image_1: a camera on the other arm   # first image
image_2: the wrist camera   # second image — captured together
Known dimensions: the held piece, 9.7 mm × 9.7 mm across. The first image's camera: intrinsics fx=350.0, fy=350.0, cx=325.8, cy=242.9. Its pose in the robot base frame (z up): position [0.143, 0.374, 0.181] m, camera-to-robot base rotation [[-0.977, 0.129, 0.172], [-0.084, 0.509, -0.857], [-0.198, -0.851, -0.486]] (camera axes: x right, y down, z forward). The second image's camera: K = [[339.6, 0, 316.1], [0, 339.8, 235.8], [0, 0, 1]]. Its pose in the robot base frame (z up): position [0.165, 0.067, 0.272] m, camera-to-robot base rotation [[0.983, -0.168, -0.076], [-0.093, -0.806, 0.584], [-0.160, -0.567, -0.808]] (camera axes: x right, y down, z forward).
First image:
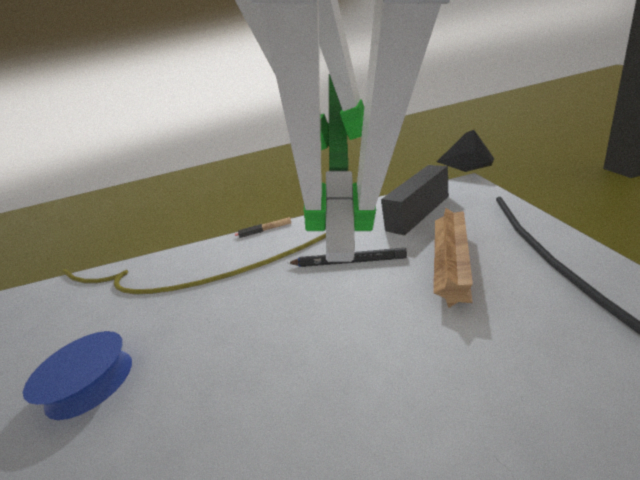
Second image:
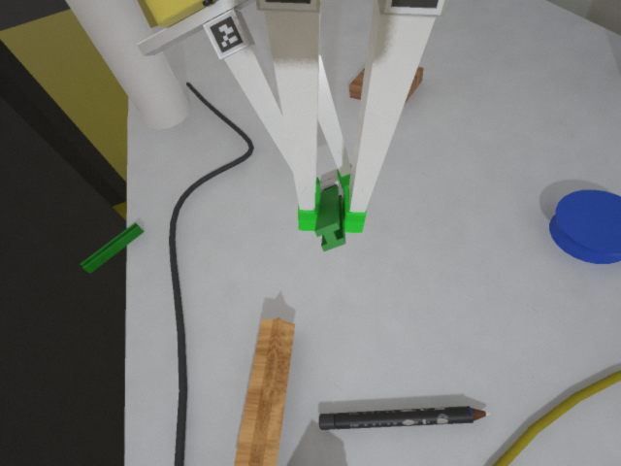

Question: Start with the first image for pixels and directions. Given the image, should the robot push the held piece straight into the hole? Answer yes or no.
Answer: Yes. It's lined up and straight, so guide it straight in.

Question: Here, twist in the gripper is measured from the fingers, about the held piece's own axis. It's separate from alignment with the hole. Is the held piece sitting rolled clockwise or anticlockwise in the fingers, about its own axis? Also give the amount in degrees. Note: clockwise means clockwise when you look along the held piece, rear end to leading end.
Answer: 24.9 degrees anticlockwise
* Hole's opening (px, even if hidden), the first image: (338, 179)
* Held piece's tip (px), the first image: (338, 173)
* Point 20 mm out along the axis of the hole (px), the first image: (338, 148)
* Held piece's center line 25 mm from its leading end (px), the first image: (337, 135)
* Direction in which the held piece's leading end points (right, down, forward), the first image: [0.00, 0.90, -0.43]
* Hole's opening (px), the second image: (332, 194)
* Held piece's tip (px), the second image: (331, 196)
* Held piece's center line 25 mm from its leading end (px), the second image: (331, 208)
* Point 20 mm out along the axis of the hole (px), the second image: (331, 203)
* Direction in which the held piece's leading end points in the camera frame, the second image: [0.05, -0.36, 0.93]
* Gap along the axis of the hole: 3.7 mm
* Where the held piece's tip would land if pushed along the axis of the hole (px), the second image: (332, 194)
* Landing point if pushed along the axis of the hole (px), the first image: (338, 179)
